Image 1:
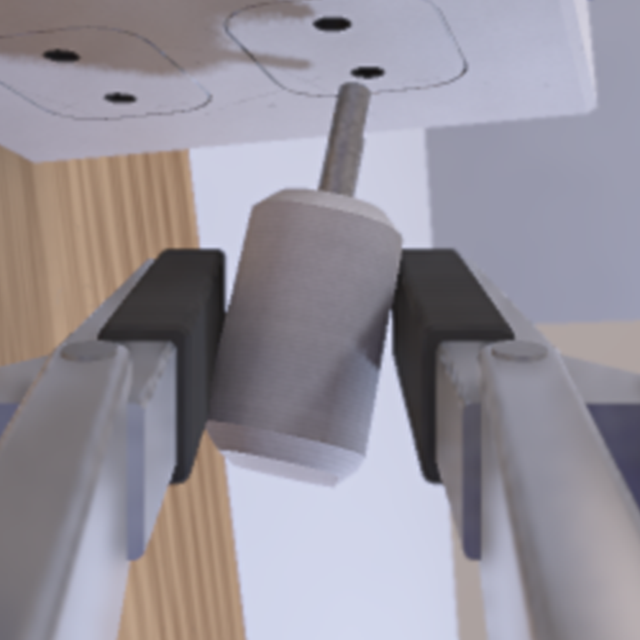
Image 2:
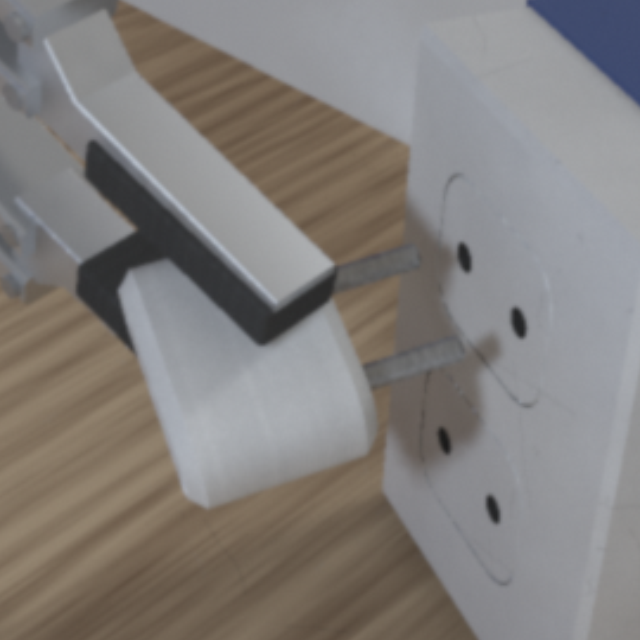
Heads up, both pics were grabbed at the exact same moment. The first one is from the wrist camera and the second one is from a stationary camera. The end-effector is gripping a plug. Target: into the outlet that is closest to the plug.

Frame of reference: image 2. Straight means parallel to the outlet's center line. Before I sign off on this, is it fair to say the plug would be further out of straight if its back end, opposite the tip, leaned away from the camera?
Yes

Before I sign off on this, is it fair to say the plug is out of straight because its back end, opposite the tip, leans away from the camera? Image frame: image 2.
Yes

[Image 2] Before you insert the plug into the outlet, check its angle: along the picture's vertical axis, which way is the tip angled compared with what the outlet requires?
Up

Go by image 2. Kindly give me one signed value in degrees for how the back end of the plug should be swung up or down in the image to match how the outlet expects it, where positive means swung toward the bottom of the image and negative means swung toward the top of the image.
-4°
